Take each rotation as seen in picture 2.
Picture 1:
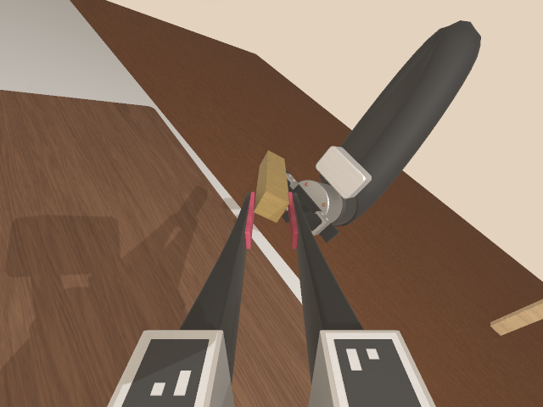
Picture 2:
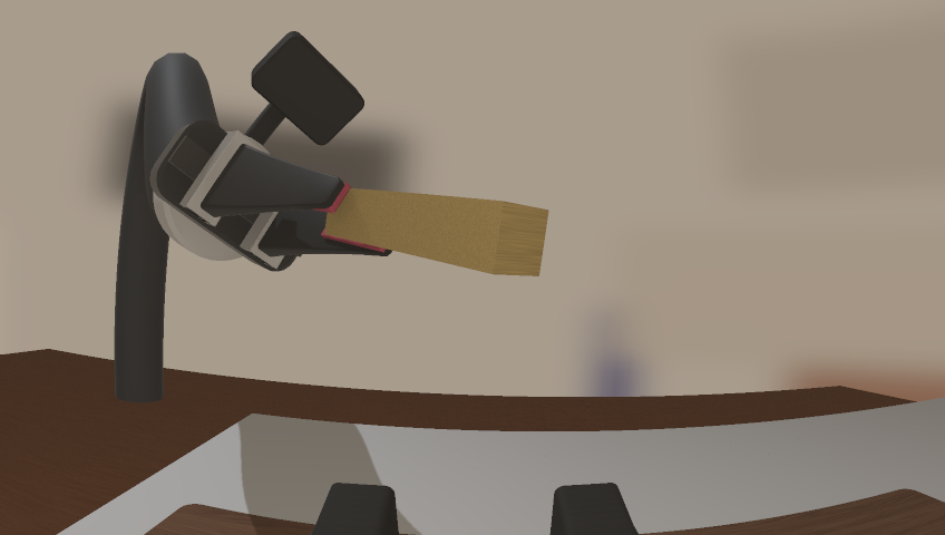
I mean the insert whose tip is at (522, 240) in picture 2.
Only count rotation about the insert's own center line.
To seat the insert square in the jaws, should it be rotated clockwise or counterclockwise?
Clockwise
